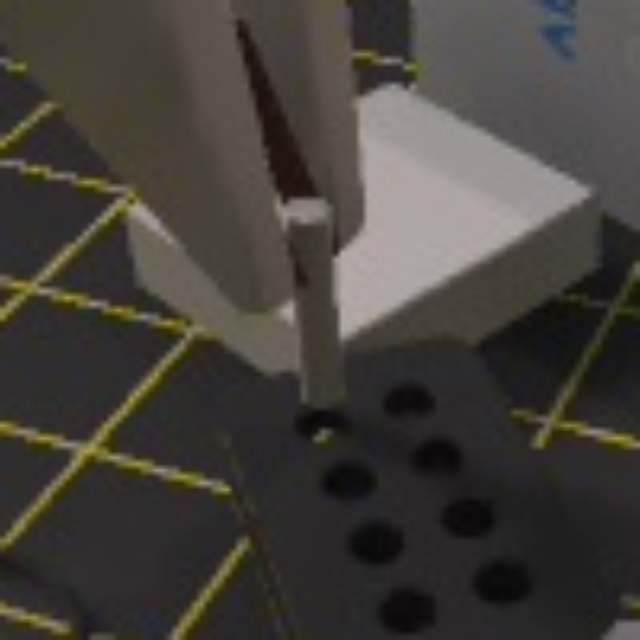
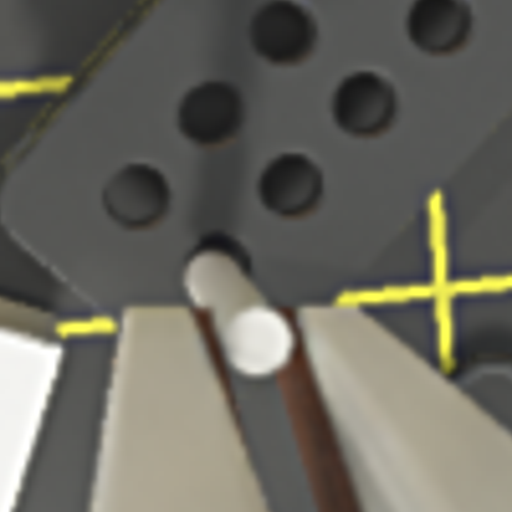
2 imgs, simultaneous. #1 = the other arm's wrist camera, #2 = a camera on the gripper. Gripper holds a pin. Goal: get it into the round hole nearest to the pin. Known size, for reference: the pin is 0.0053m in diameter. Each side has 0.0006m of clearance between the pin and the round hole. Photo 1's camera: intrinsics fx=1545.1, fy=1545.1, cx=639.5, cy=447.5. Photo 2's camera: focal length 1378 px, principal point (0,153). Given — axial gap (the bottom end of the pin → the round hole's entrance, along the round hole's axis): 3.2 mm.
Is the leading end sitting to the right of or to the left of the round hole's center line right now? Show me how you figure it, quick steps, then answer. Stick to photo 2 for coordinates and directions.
Leading end at (212,277), round hole at (220,265)
Gap along the axis ≈ 3.2 mm
Pushed straight in, it lands at (207,271)
Its miss has a component of 12.4 px to the left
Scale that way ≈ 9.48 px/mm
Offset = 12.4 / 9.48 = 1.3 mm
Answer: Left

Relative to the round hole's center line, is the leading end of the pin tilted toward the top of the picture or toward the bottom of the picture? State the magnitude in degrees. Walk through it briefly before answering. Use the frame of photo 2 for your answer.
Leading end at (212,277)
20 mm back along its center line: (242,320)
If it were straight, that would be at (246,325)
The difference has a component of 4.3 px toward the top of the picture
At about 11.02 px/mm, that's 4.3 / 11.02 = 0.4 mm
Its tail end leans asin(0.4 / 20) = 1° that way, so its leading end points toward the bottom of the picture
Answer: Down, 1°

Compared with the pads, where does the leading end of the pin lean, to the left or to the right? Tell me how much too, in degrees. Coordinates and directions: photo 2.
Right, 1°

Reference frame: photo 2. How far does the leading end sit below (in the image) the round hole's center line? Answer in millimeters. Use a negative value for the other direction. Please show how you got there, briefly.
Leading end at (212,277), round hole at (220,265)
Gap along the axis ≈ 3.2 mm
Pushed straight in, it lands at (207,271)
Its miss has a component of 6.1 px toward the bottom of the picture
Scale that way ≈ 9.31 px/mm
Offset = 6.1 / 9.31 = 0.7 mm
Answer: +0.7

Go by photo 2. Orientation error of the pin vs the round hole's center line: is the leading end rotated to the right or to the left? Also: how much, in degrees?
Right, 1°
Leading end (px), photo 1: (322,395)
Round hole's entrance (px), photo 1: (324,422)
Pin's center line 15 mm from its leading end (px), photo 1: (314,300)
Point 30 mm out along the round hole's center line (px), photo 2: (276,336)
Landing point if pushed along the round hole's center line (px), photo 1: (325,414)
